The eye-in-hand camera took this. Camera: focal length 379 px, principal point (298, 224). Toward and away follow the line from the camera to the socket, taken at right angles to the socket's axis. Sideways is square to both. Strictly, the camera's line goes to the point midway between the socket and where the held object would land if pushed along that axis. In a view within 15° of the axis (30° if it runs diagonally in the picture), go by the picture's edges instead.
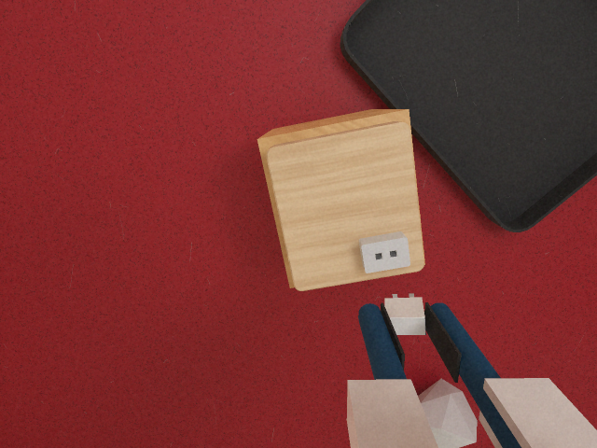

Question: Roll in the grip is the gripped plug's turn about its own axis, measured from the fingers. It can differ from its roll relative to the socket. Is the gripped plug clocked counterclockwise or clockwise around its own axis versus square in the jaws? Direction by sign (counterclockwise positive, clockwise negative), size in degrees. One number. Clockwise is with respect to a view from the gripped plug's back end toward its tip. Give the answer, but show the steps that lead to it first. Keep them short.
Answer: Across its tip, its midline runs from (392, 296) to (414, 295)
Square in the fingers, that would run from (392, 294) to (414, 296)
So it's rolled about 8° counterclockwise
Answer: 8
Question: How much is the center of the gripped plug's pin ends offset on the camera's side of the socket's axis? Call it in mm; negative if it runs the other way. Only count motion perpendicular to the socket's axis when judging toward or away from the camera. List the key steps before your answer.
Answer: Tip at (403, 295), socket at (386, 255)
Gap along the axis ≈ 21.5 mm
Pushed straight in, it lands at (393, 277)
Its miss has a component of 23.0 px away from the camera
Scale that way ≈ 1.66 px/mm
Offset = 23.0 / 1.66 = 13.9 mm
Answer: -13.9
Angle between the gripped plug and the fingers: 13°
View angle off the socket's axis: 25°
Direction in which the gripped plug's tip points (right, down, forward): [0.22, -0.32, 0.92]
